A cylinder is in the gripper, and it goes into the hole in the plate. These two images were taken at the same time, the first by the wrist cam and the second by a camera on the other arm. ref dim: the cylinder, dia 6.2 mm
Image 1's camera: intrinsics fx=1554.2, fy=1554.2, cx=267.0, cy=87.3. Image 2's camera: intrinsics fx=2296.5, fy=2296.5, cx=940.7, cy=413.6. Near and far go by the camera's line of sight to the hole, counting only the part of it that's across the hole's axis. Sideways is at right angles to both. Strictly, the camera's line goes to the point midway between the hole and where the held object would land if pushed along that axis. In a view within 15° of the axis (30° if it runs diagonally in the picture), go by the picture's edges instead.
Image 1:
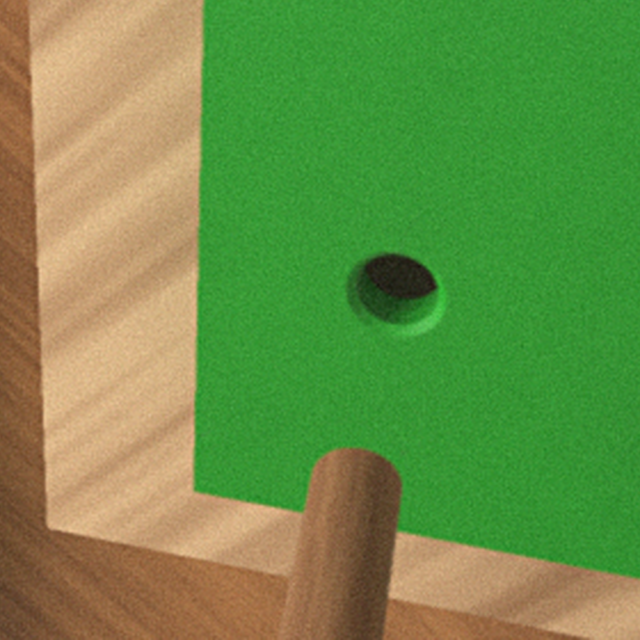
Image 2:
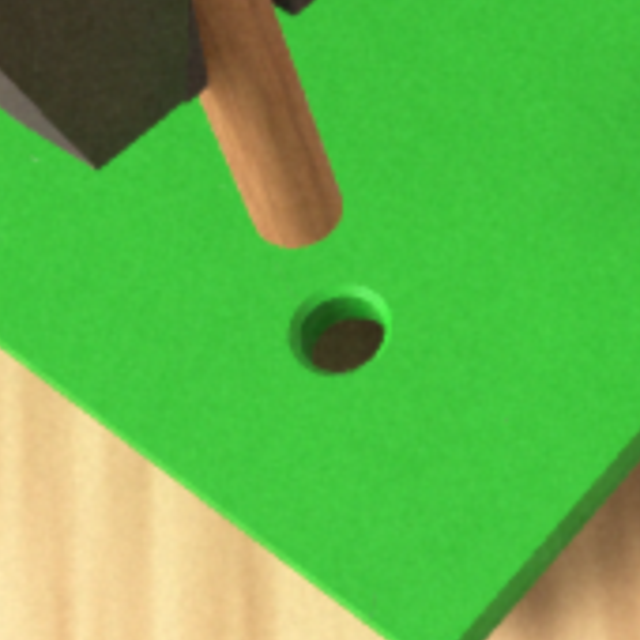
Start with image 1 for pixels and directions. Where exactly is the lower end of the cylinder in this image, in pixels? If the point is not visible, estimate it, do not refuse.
[356, 483]
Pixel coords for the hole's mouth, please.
[395, 294]
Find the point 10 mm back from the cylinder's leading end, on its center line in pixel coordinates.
[338, 592]
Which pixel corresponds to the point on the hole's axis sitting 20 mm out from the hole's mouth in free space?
[348, 460]
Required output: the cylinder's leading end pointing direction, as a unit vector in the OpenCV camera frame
[0.16, -0.45, 0.88]
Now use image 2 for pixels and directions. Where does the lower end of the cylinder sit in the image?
[297, 209]
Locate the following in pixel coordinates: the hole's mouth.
[340, 329]
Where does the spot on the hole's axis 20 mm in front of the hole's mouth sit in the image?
[267, 199]
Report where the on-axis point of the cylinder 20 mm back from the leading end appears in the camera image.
[227, 32]
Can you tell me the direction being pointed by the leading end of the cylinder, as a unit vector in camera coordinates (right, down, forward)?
[-0.03, 0.46, 0.89]
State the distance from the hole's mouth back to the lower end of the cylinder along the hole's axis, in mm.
19.7 mm
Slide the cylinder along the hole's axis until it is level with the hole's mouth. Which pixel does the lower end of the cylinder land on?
[366, 337]
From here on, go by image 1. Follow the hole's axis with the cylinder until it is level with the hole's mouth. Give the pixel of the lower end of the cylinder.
[402, 318]
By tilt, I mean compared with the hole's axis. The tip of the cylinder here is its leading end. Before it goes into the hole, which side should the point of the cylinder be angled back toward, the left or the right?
It should be angled back toward the right.
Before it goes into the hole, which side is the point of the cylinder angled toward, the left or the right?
It's angled toward the left.
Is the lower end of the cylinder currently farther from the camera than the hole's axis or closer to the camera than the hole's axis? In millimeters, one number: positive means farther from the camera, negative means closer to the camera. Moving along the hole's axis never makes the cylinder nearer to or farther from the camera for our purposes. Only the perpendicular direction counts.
2.0
